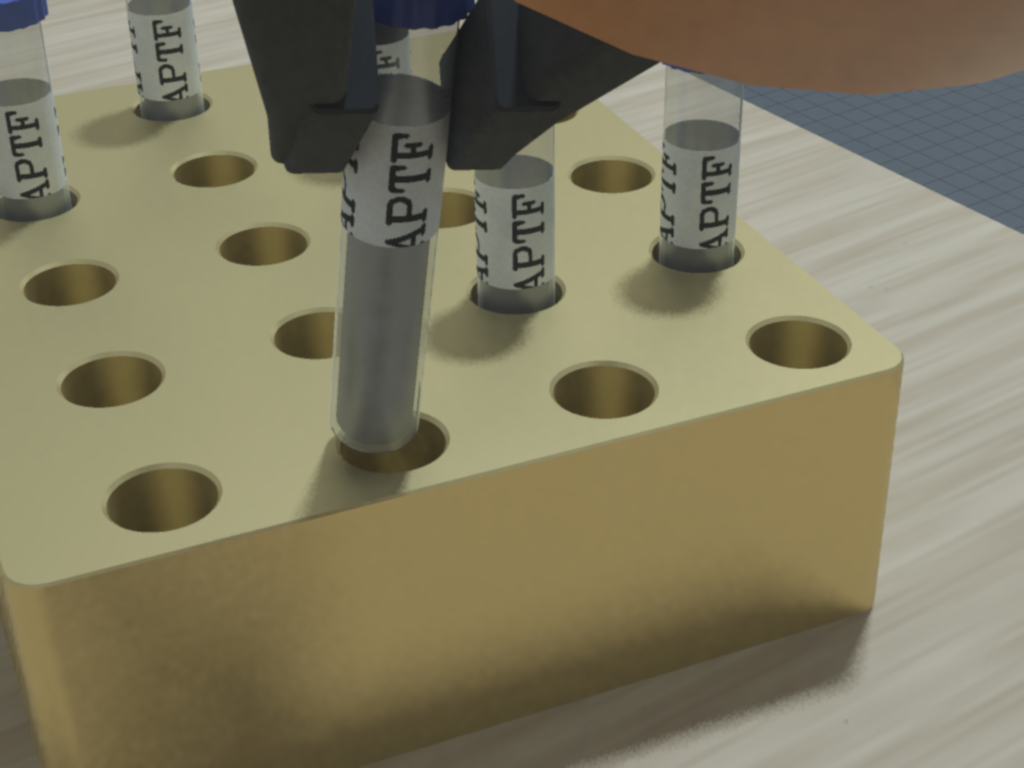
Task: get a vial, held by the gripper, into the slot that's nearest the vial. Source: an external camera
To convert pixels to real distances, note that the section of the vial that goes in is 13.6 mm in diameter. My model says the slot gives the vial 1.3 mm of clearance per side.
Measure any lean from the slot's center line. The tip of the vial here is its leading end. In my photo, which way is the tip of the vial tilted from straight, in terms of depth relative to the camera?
Away from the camera
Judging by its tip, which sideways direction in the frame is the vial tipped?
Left
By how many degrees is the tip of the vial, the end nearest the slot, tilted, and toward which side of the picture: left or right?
6° to the left
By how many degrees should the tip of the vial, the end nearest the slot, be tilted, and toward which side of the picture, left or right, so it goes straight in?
6° to the right
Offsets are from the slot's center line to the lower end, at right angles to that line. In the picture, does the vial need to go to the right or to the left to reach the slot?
It needs to go to the right.
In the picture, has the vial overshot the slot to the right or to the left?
It has overshot to the left.
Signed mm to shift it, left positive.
-2.8 mm
